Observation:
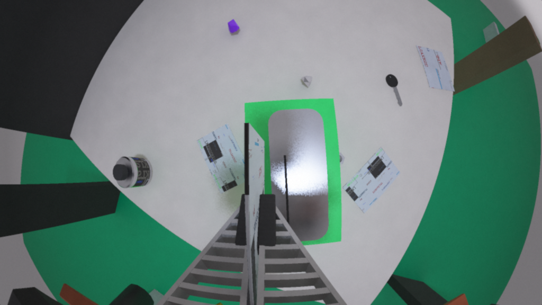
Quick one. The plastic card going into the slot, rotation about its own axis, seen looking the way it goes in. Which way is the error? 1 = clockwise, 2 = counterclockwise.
1

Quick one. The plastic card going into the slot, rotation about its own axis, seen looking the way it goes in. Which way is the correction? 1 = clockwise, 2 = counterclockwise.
2

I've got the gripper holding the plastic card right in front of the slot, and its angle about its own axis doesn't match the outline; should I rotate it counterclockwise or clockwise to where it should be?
Rotate it 3° counterclockwise.

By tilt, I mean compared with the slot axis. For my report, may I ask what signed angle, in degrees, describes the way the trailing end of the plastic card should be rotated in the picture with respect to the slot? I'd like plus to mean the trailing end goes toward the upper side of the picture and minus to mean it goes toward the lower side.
+5°

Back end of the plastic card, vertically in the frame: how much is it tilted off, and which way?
5°, down

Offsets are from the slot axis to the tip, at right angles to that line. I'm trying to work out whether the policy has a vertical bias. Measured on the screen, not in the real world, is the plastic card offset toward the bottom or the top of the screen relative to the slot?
Top

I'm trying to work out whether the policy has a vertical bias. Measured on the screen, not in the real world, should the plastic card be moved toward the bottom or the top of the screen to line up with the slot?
Bottom

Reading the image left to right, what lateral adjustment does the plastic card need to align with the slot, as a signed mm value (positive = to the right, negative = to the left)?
+15.0 mm

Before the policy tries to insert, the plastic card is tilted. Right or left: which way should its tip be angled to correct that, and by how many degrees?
Right, 3 degrees

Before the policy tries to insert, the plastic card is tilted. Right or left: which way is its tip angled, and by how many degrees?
Left, 3 degrees
